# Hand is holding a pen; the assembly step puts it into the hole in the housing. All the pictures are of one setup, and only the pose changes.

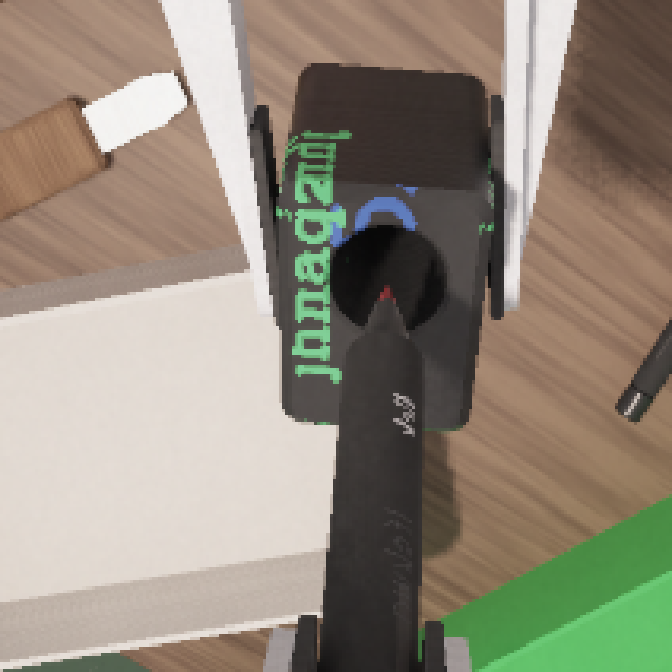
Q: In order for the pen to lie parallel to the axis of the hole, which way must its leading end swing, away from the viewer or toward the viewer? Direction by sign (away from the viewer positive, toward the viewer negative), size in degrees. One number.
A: 0

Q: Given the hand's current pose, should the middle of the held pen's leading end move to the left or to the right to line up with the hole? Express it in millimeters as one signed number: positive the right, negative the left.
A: 0.0

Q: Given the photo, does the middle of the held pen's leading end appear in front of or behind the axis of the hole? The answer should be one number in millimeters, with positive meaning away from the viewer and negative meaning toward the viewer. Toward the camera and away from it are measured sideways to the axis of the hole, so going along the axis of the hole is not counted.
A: 0.0

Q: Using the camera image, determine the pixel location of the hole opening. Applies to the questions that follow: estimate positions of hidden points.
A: [387, 284]

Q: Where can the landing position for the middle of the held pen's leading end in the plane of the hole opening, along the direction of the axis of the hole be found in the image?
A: [387, 284]

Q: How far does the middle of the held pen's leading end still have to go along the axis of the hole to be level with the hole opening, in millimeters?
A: 1.6 mm

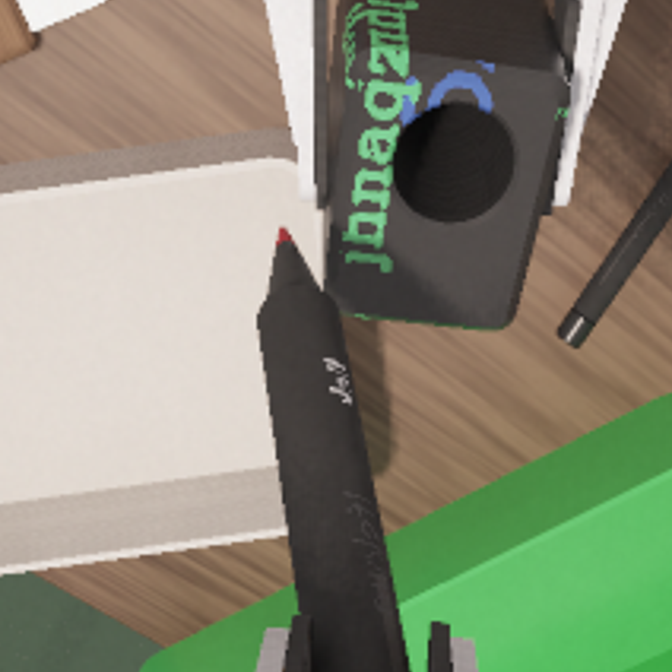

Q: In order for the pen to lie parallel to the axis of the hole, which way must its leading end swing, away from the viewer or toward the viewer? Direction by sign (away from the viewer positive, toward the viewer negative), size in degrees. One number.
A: 5

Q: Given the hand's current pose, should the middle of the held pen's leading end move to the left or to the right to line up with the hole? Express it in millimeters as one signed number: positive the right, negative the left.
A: 22.8

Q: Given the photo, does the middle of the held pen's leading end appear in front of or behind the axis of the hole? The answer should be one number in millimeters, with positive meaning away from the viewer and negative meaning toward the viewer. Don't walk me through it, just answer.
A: 3.1

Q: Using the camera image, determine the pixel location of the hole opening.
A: [453, 168]

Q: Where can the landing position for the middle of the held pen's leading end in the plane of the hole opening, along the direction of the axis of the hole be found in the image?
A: [283, 199]

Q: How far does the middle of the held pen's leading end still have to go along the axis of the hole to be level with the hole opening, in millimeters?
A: 7.2 mm

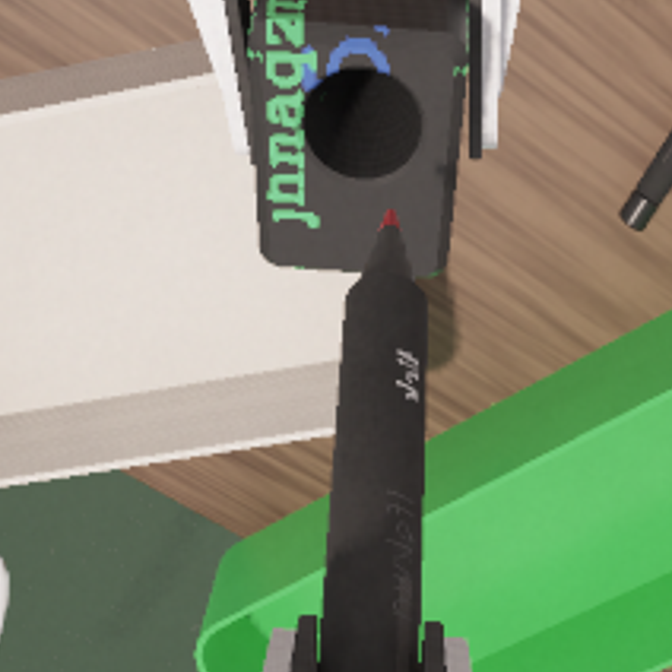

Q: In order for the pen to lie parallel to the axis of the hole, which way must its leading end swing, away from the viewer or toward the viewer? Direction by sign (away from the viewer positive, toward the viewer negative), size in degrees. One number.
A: 0

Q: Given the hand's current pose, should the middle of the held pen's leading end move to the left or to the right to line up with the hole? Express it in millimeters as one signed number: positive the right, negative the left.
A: -4.5

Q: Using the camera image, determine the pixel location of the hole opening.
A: [361, 128]

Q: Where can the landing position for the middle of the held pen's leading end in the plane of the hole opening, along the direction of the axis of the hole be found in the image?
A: [395, 131]

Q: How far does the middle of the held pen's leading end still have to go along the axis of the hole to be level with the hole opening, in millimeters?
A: 17.0 mm

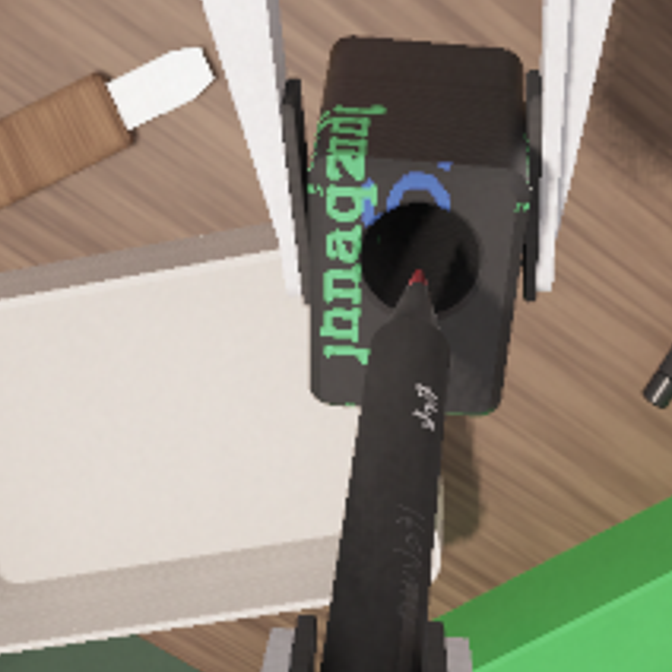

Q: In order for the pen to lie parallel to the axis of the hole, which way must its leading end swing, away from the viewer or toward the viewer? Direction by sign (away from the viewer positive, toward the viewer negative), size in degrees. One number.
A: 2

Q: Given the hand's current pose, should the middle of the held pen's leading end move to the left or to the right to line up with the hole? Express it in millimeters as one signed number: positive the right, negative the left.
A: 0.0

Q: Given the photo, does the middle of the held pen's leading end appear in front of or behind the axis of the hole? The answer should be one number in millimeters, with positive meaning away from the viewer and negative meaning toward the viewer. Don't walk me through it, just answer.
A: 1.3

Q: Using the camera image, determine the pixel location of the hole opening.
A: [419, 263]

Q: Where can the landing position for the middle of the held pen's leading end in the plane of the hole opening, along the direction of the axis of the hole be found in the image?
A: [419, 272]

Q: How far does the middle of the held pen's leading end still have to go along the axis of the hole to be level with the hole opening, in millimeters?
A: 0.2 mm

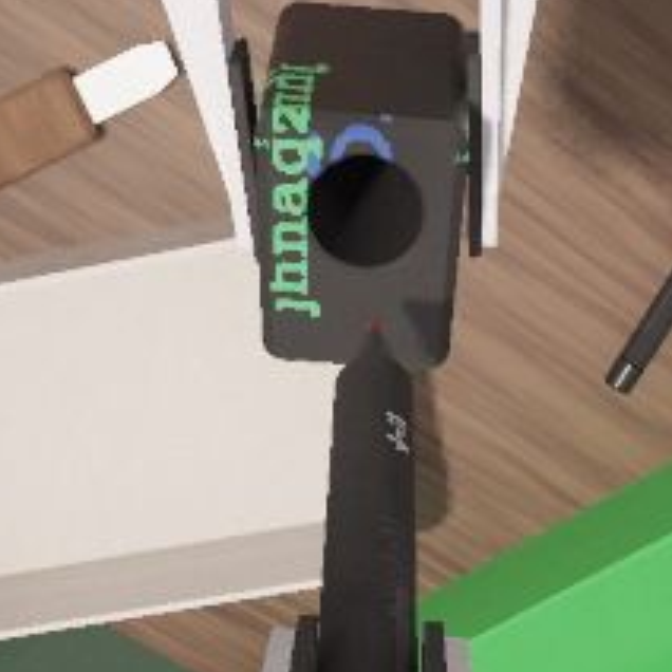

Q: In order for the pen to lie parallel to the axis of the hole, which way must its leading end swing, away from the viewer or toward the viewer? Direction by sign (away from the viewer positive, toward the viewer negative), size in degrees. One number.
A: -4

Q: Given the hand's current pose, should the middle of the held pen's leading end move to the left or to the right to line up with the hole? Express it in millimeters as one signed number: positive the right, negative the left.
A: -2.5

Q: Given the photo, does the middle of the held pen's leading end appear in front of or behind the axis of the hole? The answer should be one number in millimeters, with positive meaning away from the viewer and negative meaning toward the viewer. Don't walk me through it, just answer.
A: 9.5

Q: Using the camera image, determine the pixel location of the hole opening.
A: [364, 216]

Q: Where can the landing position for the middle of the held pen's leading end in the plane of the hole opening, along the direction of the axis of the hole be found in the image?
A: [378, 280]

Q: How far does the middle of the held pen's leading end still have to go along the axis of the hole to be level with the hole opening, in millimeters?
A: 11.0 mm

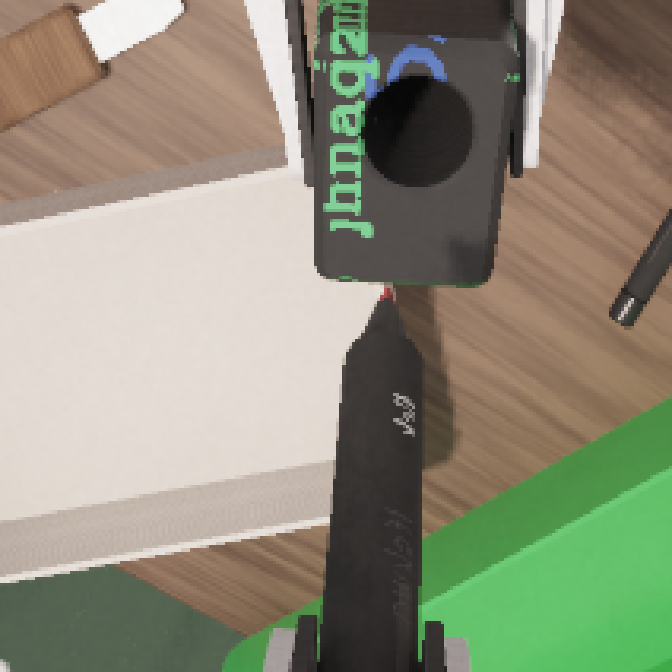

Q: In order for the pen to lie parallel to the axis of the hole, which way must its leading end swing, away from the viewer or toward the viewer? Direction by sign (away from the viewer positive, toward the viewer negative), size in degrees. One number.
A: -2

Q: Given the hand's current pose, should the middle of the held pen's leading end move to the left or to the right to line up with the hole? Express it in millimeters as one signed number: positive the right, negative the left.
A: 4.6

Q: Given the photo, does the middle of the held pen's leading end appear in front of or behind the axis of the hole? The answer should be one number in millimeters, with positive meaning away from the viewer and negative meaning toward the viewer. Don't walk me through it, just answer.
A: 7.8

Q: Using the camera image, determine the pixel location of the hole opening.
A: [417, 136]

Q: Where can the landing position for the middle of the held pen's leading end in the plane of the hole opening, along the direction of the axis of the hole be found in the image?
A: [387, 187]

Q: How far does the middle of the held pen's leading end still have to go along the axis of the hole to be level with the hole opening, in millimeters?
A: 27.1 mm

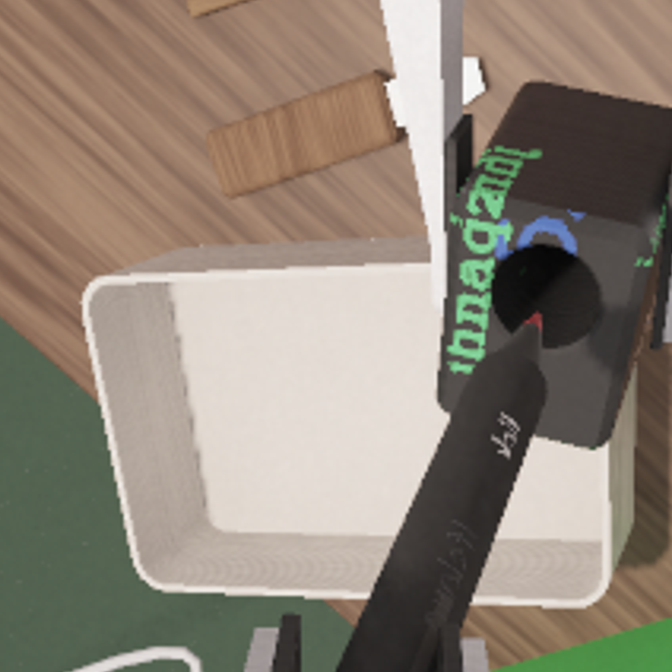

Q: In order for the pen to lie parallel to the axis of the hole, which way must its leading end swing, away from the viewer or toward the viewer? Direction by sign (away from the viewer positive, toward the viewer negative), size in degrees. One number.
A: -3

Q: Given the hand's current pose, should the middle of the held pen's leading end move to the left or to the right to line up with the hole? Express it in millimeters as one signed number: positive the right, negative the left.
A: 0.0

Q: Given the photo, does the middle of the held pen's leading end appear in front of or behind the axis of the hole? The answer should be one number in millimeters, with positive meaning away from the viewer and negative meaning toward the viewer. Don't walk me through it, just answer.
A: -3.9

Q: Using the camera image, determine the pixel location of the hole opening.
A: [543, 300]

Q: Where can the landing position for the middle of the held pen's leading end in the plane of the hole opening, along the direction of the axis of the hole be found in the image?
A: [553, 278]

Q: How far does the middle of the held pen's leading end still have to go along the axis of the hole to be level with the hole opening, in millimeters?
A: 10.0 mm

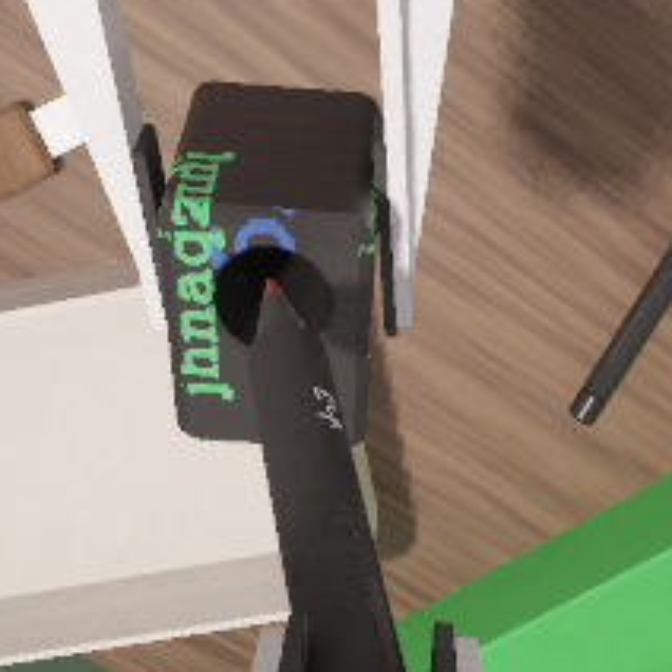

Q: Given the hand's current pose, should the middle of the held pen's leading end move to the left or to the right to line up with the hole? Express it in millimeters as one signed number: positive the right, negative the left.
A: 0.6

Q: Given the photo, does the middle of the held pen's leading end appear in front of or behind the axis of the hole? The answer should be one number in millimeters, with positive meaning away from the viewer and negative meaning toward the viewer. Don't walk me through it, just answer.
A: -4.3

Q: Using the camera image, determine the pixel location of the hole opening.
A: [271, 304]

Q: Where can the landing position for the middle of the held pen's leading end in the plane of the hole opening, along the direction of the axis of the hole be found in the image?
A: [271, 275]

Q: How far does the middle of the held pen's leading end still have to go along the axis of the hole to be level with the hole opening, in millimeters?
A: 1.7 mm
